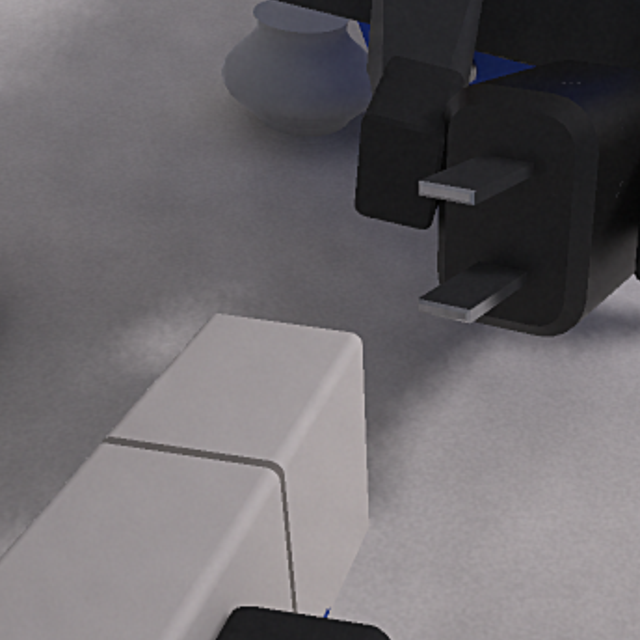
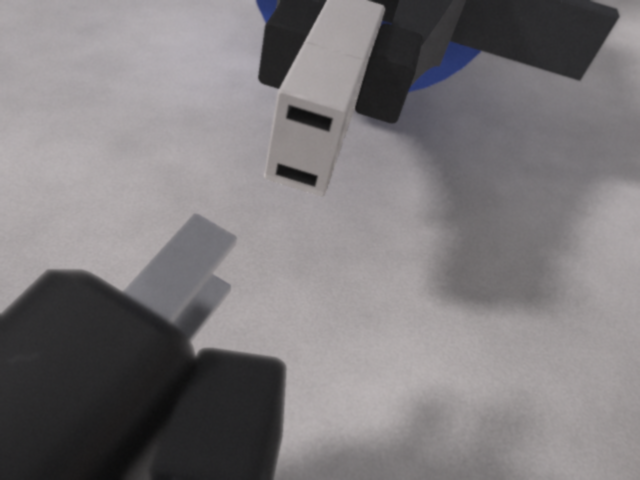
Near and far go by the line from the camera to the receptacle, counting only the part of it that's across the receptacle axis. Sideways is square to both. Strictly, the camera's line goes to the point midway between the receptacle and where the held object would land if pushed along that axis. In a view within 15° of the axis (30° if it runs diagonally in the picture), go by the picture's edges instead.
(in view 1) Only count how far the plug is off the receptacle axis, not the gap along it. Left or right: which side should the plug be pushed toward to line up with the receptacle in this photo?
left

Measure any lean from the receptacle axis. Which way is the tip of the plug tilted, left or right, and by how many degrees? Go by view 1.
Left, 16 degrees

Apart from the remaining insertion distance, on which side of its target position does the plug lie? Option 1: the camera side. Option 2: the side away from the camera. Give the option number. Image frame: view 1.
1

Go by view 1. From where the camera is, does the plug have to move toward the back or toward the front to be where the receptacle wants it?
back

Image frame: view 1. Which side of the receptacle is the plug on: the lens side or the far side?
the lens side
